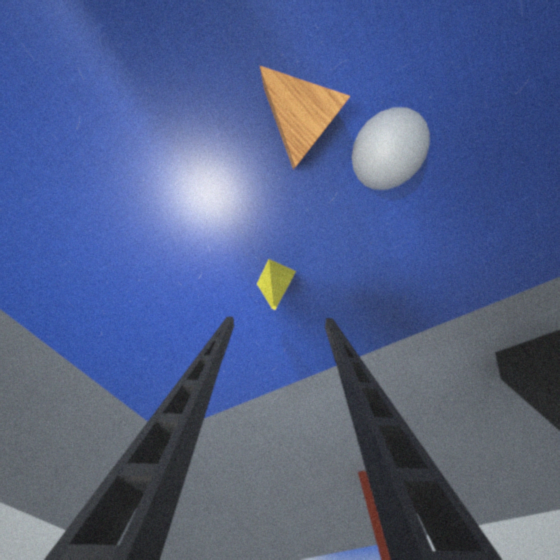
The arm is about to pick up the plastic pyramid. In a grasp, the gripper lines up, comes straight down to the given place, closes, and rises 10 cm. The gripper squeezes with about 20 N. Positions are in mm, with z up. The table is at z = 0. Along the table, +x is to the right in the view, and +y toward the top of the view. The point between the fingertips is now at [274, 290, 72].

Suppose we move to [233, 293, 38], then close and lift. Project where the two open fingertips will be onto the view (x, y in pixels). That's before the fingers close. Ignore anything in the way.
[196, 295] and [272, 297]

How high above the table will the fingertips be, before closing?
38 mm

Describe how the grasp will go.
A finger hits the plastic pyramid on the way in.

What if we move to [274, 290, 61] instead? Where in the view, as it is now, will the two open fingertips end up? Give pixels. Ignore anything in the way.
[237, 312] and [322, 314]

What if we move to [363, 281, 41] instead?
[338, 310] and [414, 311]

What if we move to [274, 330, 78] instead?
[226, 277] and [332, 278]

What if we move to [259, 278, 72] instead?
[215, 334] and [304, 335]
